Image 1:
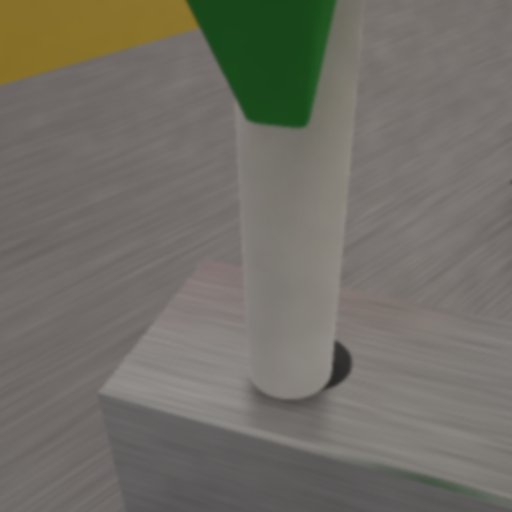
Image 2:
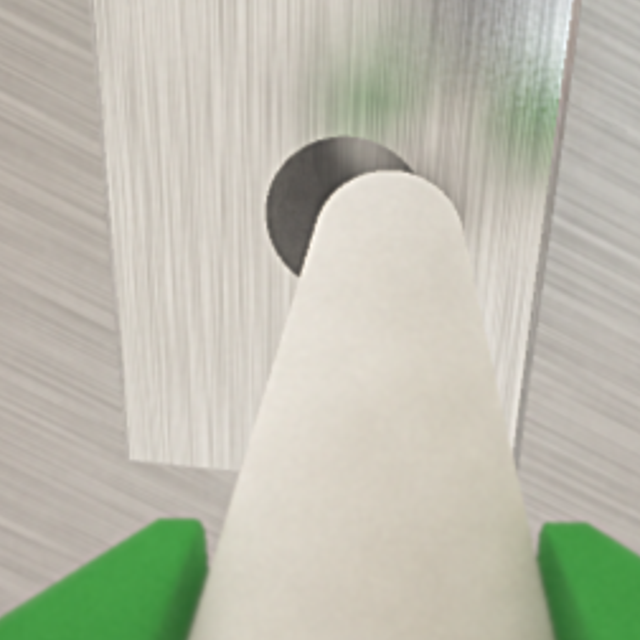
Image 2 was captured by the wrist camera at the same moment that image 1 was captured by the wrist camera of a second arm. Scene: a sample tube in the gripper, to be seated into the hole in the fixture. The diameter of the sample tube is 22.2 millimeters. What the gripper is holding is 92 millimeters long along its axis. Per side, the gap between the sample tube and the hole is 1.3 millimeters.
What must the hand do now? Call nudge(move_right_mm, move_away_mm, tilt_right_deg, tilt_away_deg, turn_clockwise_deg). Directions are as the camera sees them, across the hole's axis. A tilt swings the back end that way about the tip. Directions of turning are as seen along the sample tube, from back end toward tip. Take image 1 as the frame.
nudge(4.5, 5.6, 1, 4, 0)
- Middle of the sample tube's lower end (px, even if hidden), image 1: (289, 370)
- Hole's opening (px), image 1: (307, 360)
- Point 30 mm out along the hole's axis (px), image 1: (313, 266)
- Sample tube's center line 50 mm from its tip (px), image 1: (292, 205)
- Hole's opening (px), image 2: (346, 218)
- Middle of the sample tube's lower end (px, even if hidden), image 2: (388, 242)
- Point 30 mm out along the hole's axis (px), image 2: (310, 293)
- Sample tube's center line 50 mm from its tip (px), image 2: (381, 409)
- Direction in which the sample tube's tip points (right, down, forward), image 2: [0.06, -0.39, 0.92]
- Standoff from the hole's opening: 1 mm
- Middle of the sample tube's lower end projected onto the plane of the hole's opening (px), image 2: (389, 240)
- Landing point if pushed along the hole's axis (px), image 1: (289, 373)

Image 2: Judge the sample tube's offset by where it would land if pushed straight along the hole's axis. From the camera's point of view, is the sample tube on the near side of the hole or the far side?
The far side.

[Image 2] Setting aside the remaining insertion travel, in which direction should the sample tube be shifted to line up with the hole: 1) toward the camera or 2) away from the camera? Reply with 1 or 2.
1

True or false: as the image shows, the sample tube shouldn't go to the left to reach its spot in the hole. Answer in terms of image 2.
False

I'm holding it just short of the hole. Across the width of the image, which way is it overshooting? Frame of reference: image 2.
To the right.
